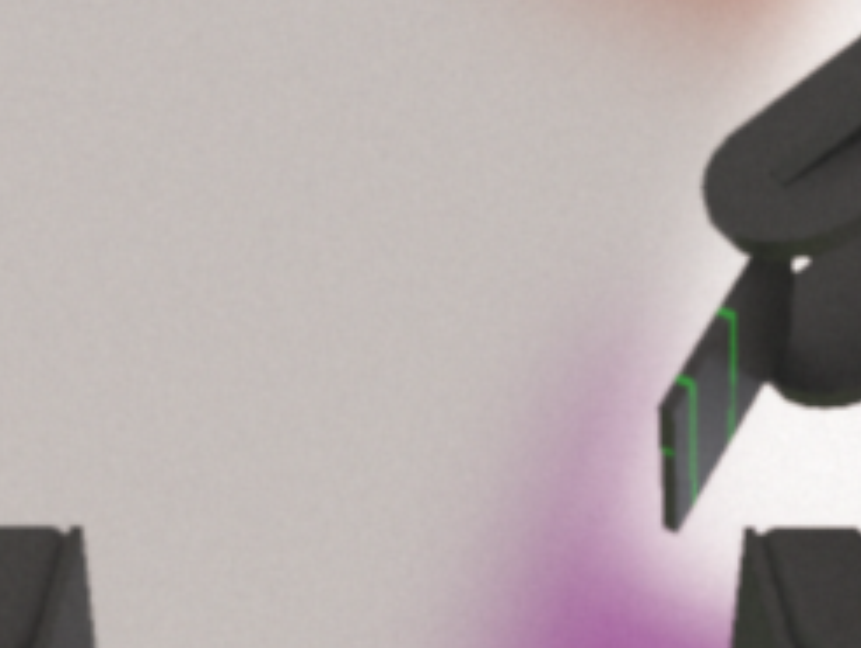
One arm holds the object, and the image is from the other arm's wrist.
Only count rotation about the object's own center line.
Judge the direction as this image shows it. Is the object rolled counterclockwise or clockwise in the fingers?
Clockwise
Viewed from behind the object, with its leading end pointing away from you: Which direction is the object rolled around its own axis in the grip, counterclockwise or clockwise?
Counterclockwise
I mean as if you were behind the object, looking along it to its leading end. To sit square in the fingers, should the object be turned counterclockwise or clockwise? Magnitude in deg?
12 degrees clockwise
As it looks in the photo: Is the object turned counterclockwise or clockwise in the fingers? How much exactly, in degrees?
12 degrees clockwise
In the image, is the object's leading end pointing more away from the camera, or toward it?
Toward
